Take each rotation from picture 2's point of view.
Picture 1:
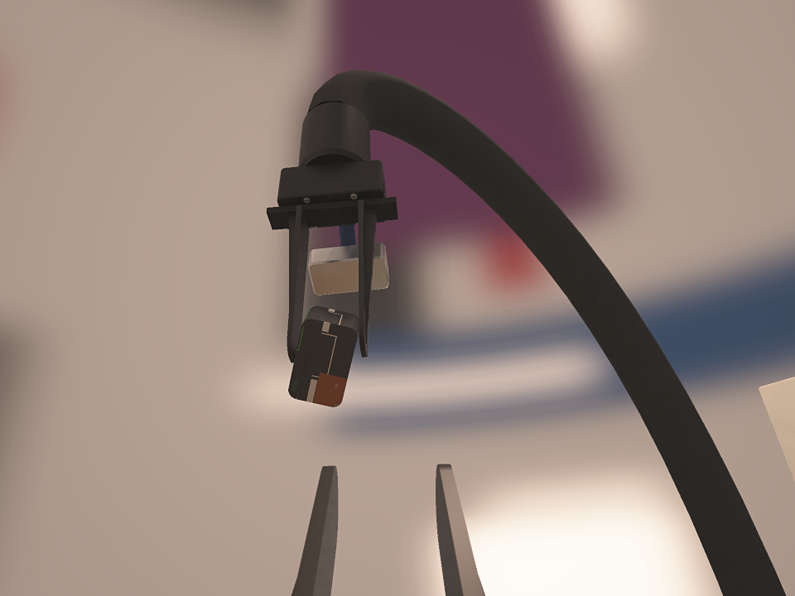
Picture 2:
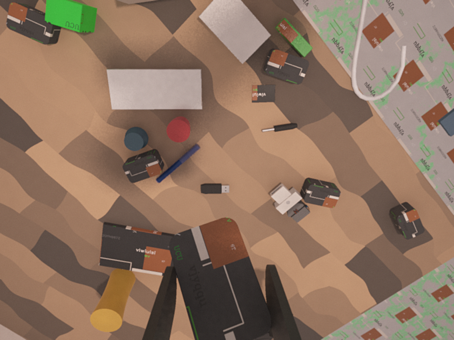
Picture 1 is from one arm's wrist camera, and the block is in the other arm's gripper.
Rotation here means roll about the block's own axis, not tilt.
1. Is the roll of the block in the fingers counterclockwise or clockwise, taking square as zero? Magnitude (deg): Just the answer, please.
counterclockwise, 18.6 deg

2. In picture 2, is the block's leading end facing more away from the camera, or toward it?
away
